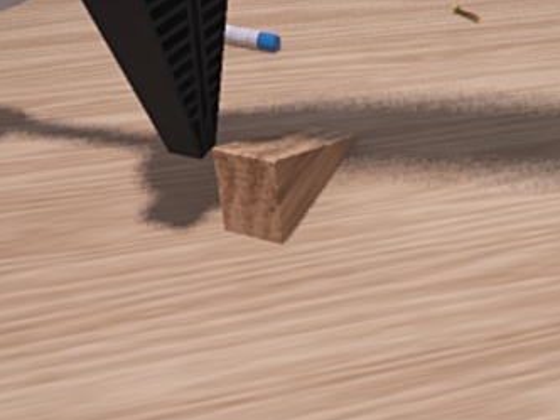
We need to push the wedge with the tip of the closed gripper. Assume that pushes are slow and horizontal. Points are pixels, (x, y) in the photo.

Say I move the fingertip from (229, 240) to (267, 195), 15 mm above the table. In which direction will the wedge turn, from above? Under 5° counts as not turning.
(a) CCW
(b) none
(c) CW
b
